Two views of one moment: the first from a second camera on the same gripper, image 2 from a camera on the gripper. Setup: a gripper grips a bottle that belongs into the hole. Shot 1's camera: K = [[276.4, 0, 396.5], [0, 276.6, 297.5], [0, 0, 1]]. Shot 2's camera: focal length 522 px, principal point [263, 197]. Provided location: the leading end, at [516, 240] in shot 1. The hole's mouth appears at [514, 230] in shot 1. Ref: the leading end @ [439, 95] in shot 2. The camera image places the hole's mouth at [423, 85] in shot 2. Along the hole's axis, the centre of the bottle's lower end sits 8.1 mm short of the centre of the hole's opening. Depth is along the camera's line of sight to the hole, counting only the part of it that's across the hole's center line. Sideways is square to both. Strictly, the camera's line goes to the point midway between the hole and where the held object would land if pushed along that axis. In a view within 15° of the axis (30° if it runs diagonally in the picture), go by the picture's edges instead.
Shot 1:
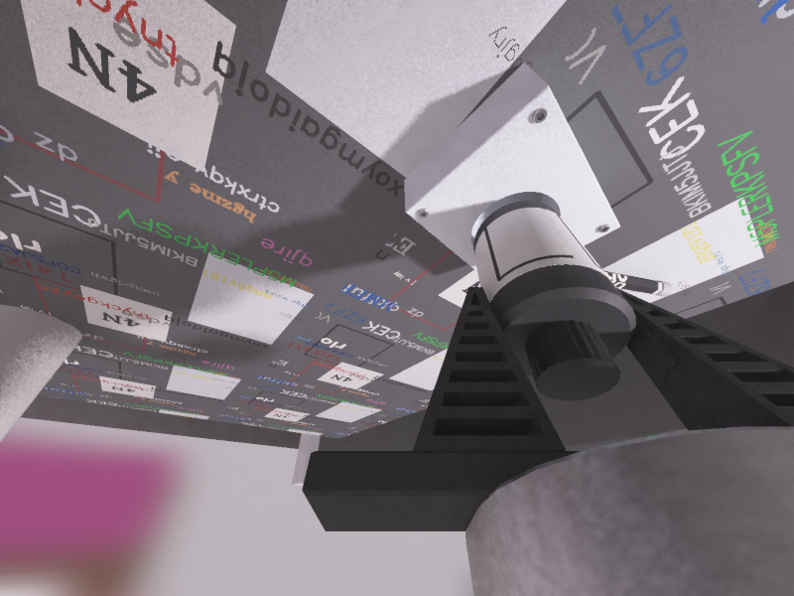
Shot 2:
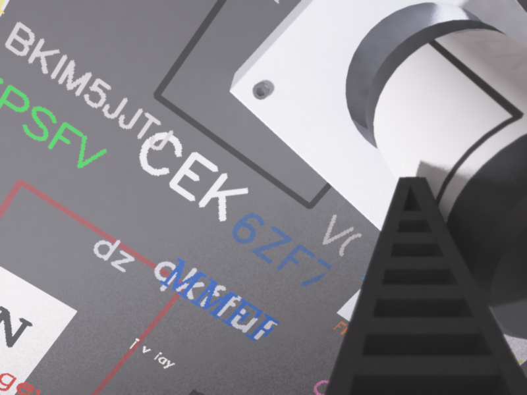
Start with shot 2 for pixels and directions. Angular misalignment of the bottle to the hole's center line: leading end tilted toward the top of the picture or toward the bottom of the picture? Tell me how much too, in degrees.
Up, 12 deg

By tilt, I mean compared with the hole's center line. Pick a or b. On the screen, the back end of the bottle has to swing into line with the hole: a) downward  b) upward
b

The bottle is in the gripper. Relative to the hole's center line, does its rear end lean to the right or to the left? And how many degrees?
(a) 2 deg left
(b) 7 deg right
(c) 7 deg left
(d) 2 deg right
b

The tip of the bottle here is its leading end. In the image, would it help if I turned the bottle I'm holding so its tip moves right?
Yes

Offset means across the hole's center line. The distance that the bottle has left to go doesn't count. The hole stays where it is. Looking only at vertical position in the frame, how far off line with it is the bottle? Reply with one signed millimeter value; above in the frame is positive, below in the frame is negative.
-1.0 mm

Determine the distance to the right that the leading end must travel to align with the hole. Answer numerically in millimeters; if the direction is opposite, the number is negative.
-1.6
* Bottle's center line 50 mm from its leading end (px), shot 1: [550, 320]
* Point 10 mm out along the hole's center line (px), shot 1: [520, 244]
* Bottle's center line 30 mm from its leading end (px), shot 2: [502, 161]
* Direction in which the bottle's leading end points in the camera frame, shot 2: [-0.12, -0.57, 0.81]
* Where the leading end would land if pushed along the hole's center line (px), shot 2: [429, 89]
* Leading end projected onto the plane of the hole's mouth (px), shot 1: [511, 228]
